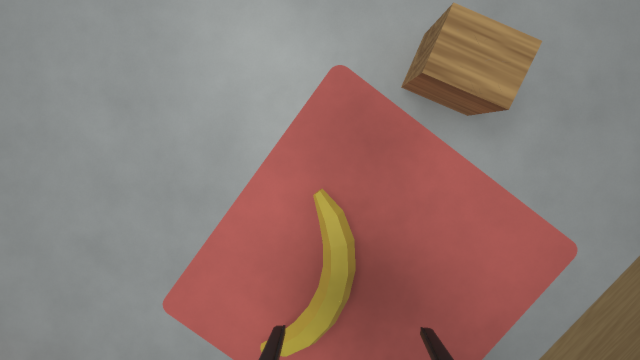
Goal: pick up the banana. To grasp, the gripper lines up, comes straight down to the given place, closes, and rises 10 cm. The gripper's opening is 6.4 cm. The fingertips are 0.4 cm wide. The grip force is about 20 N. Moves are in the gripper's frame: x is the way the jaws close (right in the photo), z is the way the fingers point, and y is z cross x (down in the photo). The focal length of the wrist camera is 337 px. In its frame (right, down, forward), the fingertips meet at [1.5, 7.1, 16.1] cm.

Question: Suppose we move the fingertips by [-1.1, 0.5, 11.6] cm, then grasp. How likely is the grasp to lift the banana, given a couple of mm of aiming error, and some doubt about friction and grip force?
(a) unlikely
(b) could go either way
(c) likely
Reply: c

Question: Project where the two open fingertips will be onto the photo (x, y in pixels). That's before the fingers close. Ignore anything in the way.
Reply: [291, 254] and [369, 254]

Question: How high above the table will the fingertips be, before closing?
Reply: 0.4 cm
